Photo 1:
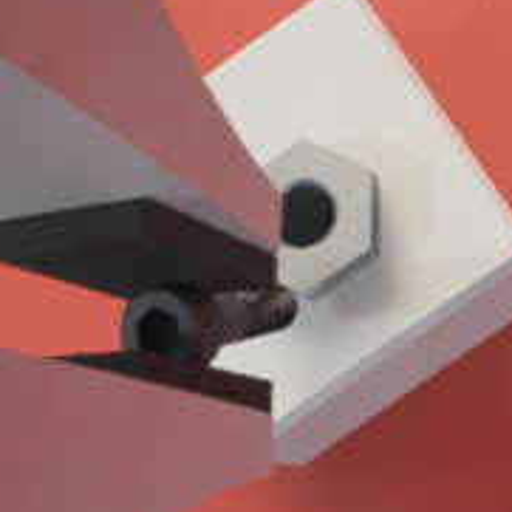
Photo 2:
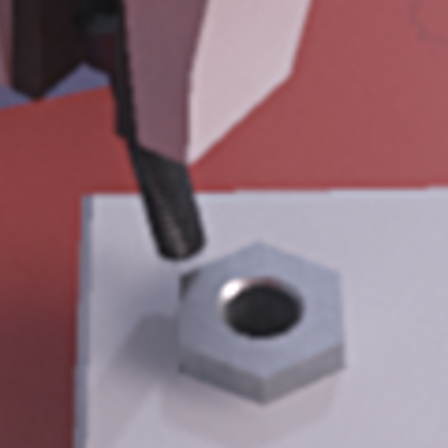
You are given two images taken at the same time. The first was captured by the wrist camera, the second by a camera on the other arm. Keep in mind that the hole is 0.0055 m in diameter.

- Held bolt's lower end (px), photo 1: (276, 307)
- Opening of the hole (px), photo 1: (302, 214)
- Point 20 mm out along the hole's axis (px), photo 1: (204, 137)
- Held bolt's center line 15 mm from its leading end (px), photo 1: (195, 325)
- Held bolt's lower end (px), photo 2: (182, 247)
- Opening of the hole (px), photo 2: (261, 307)
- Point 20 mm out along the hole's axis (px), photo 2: (260, 94)
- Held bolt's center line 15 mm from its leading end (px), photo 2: (134, 72)
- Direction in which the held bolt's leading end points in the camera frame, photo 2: [0.19, 0.75, 0.63]
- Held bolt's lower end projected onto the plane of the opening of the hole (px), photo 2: (182, 253)
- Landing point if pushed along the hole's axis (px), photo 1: (279, 308)

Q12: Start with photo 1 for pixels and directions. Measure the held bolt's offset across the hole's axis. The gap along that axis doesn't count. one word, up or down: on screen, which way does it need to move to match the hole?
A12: up

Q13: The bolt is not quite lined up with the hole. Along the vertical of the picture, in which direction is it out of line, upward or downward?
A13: Downward

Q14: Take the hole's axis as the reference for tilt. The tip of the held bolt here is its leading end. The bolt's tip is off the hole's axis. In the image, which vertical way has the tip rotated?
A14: Up

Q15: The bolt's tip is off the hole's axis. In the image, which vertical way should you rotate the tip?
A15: Down

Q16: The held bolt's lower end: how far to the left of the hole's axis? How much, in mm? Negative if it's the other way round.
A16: 1.6

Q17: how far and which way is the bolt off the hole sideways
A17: 1.6 mm left

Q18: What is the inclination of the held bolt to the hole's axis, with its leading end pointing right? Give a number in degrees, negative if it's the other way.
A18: 2

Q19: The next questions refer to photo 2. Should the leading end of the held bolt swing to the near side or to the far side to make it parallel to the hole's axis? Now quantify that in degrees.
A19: Far side, 10°

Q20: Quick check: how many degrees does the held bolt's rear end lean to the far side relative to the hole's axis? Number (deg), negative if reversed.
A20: 10
